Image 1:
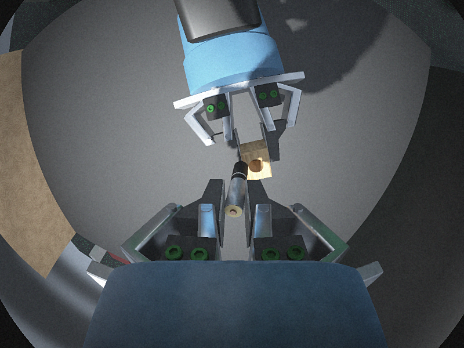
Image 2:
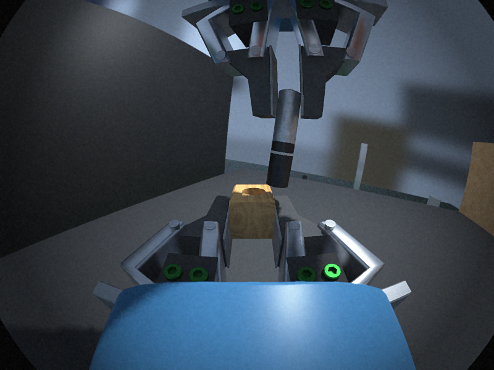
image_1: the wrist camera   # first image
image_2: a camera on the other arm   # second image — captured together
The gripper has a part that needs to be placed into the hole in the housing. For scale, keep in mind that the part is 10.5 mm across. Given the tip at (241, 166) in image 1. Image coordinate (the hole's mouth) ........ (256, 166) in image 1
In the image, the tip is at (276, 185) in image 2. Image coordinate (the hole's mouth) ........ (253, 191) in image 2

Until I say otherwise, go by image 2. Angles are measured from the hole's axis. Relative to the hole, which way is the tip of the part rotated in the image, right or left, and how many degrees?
Left, 7.4 degrees
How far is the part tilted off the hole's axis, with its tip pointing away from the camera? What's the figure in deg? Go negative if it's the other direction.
-1.2
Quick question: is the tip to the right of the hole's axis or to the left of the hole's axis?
Right
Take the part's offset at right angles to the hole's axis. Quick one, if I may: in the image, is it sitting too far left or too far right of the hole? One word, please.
right
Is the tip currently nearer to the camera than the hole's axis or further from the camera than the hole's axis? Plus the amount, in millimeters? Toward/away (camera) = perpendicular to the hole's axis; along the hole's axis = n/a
3.6 mm nearer
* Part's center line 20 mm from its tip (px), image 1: (238, 183)
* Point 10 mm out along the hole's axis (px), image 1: (257, 173)
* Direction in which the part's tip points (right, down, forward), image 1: [0.12, -0.53, 0.84]
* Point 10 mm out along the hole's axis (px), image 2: (253, 171)
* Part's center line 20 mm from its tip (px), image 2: (283, 142)
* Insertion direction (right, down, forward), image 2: [0.00, 0.97, 0.23]
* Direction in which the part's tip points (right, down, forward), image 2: [-0.13, 0.97, 0.22]
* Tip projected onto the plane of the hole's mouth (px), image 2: (276, 193)
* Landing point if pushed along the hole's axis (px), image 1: (241, 164)
